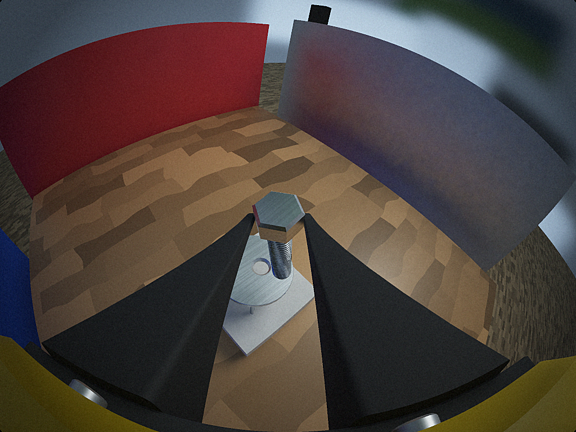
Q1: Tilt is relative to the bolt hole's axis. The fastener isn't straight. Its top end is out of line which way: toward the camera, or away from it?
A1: toward

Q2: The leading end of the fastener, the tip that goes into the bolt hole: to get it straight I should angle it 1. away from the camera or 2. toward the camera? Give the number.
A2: 2

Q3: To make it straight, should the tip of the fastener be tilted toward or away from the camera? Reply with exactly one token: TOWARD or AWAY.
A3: TOWARD

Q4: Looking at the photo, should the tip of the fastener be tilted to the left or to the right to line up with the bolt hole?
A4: To the left.

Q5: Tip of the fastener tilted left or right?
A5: Right

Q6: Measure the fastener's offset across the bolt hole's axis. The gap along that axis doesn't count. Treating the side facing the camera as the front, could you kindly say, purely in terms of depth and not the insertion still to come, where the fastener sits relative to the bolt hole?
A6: In front of it

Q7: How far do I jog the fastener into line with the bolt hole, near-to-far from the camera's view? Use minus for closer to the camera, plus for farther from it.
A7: +19.3 mm

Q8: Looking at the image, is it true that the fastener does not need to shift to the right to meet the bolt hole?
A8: Yes

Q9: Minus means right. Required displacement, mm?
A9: 19.3 mm
